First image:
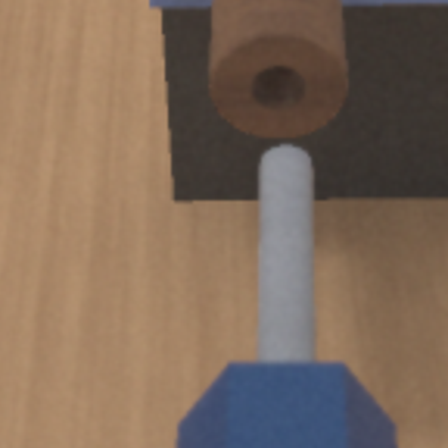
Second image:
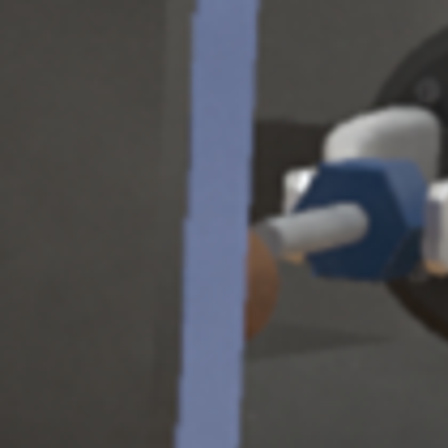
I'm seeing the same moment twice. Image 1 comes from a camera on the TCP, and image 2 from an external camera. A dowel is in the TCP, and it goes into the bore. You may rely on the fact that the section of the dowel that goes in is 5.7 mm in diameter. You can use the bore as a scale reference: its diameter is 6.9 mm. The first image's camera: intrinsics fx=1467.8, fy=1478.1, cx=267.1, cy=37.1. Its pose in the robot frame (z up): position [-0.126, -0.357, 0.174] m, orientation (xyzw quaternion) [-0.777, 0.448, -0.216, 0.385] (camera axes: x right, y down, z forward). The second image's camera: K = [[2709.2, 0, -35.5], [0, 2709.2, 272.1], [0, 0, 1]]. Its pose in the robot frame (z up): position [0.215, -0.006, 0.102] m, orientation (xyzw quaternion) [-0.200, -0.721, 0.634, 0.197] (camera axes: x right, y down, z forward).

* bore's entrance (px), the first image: (278, 88)
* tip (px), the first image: (286, 165)
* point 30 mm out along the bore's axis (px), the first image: (282, 269)
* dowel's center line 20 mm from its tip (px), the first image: (286, 301)
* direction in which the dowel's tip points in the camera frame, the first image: [0.01, -0.61, 0.79]
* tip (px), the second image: (263, 242)
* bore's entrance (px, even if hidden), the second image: (219, 282)
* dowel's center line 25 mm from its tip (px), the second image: (326, 228)
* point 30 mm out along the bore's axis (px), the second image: (296, 262)
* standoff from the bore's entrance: 18.0 mm
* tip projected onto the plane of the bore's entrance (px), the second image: (216, 253)
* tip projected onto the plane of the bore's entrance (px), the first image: (283, 63)
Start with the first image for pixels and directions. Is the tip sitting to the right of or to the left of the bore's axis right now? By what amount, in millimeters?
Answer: 0.7 mm right
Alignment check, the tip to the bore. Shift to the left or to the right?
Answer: left
